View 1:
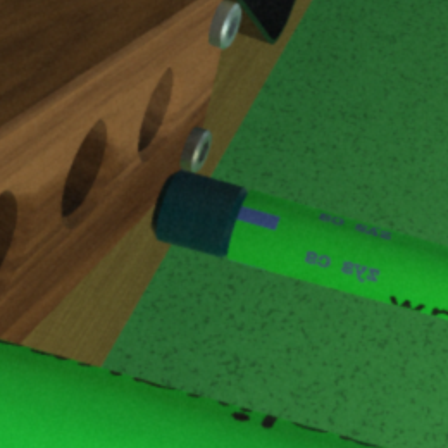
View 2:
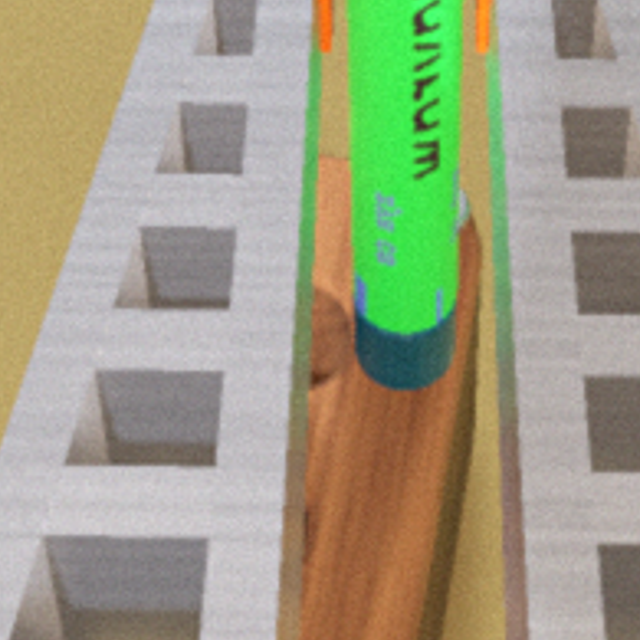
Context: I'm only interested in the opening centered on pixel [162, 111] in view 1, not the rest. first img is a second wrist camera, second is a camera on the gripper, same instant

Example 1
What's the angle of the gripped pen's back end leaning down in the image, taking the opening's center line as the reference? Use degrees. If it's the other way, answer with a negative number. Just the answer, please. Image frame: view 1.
-2
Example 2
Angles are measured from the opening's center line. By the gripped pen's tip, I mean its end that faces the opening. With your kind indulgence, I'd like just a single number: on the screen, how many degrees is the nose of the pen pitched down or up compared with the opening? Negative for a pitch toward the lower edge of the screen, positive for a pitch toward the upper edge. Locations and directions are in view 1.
-2°
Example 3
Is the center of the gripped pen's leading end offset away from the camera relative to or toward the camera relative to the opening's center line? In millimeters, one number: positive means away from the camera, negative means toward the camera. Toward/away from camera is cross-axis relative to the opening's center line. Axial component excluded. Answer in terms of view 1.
3.9
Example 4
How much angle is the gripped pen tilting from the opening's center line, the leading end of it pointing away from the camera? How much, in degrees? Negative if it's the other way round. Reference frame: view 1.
-2
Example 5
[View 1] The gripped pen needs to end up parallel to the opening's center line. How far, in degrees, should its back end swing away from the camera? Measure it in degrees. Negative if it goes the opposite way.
-2
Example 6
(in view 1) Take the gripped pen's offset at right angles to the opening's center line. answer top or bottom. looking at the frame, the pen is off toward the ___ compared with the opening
bottom
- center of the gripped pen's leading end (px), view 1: (162, 202)
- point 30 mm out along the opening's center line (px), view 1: (387, 187)
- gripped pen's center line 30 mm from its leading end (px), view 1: (385, 265)
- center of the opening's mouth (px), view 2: (294, 328)
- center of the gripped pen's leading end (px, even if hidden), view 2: (404, 350)
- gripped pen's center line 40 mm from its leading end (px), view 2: (404, 73)
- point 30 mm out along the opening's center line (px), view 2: (284, 144)
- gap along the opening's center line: 3.0 mm
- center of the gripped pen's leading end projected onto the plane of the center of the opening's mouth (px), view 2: (404, 367)
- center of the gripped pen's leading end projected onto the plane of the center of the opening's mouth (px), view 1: (139, 195)
